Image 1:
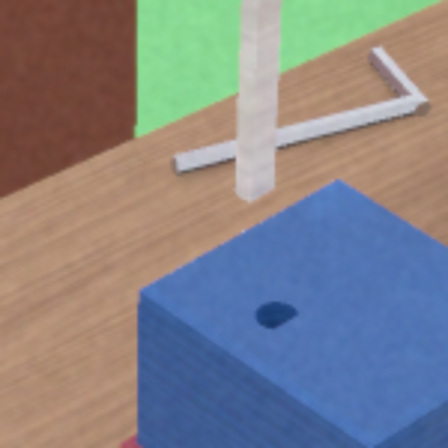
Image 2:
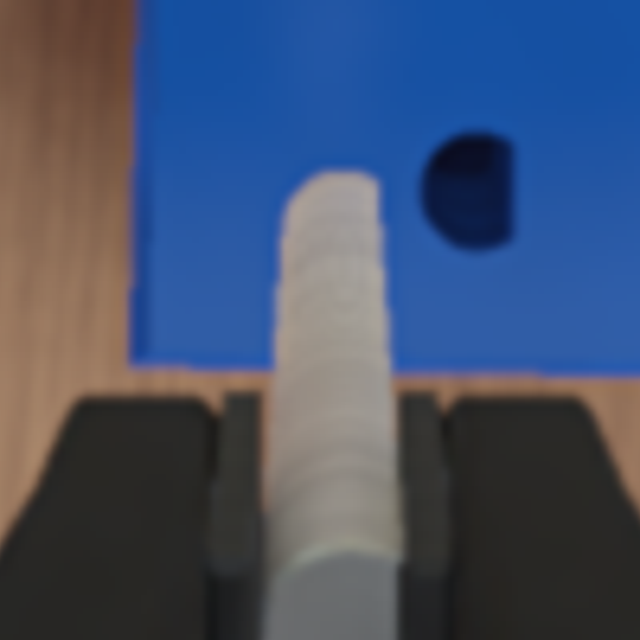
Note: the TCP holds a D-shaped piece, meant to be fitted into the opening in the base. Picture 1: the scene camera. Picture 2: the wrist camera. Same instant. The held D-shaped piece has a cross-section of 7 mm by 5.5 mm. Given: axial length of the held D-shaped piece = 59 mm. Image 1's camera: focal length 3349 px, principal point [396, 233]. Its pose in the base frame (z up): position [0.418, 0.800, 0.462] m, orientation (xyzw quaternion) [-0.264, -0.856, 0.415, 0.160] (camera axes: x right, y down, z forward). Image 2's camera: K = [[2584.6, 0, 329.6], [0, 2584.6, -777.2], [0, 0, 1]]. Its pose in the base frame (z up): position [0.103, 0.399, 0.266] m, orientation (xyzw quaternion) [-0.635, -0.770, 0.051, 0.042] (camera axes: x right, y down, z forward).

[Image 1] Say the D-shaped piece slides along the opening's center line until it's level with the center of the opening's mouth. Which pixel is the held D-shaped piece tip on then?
[251, 286]
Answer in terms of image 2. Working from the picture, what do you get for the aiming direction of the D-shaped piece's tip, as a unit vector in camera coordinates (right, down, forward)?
[0.00, 0.13, 0.99]
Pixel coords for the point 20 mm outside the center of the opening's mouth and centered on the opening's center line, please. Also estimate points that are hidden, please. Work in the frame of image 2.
[496, 271]
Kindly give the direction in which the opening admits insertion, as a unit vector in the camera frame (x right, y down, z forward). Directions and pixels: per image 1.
[-0.06, 0.79, 0.60]
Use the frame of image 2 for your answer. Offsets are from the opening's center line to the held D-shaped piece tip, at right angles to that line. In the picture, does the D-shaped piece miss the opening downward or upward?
It misses upward in the picture.
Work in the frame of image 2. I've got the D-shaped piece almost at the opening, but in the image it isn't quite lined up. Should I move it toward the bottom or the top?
bottom
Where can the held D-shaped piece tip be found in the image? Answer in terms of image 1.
[254, 191]
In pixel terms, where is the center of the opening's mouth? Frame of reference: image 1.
[276, 315]
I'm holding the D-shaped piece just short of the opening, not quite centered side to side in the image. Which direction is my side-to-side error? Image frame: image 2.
Leftward.
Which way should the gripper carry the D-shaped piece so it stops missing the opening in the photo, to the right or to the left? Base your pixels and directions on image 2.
It should carry it to the right.
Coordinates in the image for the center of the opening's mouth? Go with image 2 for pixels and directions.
[477, 191]
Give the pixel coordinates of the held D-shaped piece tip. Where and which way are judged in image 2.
[342, 230]
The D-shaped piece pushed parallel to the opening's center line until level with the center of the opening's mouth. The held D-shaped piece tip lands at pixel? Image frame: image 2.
[340, 150]
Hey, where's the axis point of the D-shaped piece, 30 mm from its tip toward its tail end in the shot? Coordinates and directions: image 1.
[259, 52]
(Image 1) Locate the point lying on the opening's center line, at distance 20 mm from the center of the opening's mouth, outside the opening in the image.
[280, 227]
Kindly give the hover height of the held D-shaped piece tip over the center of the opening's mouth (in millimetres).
21.5 mm
